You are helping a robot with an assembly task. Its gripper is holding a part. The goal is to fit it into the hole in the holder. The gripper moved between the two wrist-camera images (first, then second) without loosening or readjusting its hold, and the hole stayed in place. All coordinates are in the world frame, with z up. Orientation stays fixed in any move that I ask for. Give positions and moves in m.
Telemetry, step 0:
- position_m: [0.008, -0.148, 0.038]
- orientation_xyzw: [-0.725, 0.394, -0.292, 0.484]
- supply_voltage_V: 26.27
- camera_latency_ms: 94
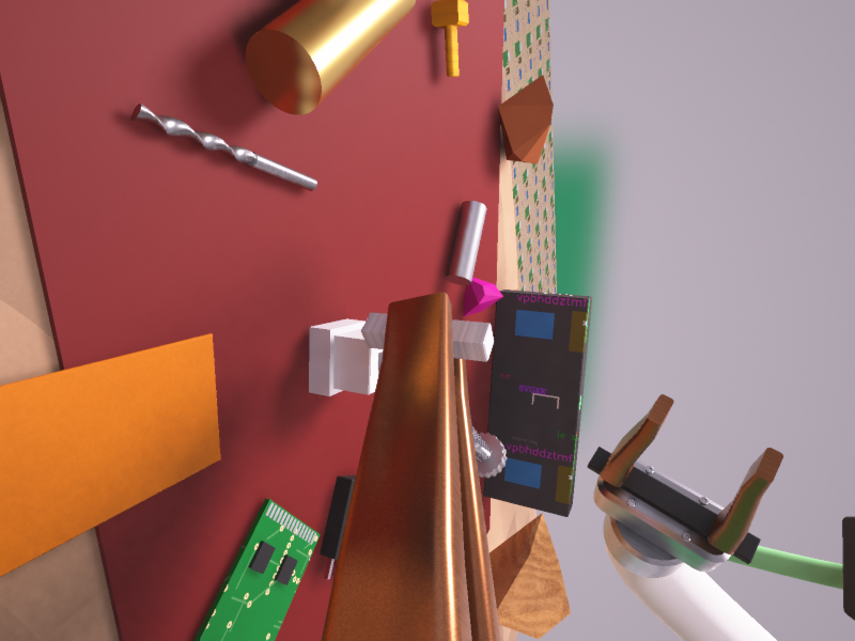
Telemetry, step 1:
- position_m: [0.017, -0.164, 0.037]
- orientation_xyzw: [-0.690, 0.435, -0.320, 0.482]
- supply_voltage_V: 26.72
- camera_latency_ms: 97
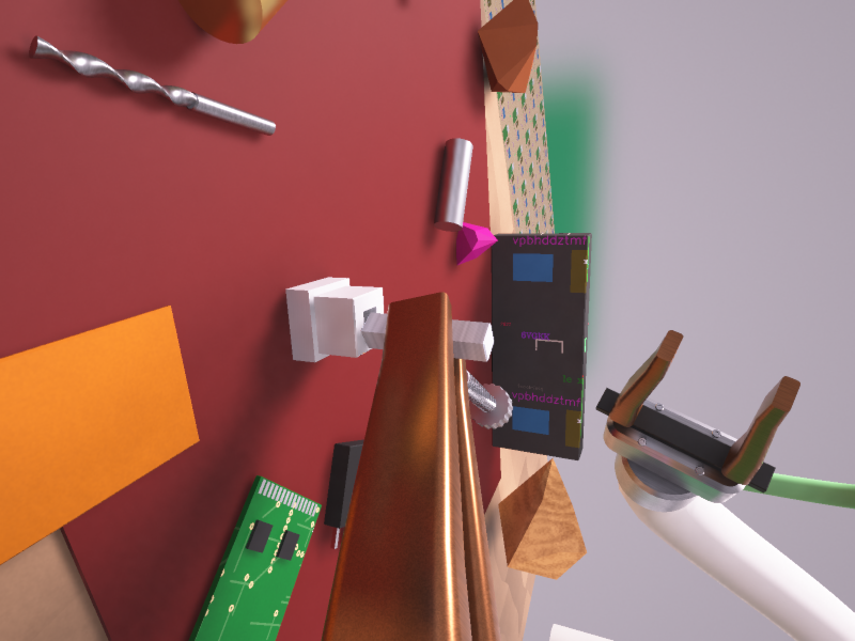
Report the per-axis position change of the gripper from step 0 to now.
[0.009, -0.016, -0.001]

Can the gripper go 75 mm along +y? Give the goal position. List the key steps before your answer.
Now at [0.017, -0.164, 0.037]
Move by [0.000, 0.075, 0.000]
x: 0.017 + 0.000 = 0.017
y: -0.164 + 0.075 = -0.089
z: 0.037 + 0.000 = 0.037
=> [0.017, -0.089, 0.037]
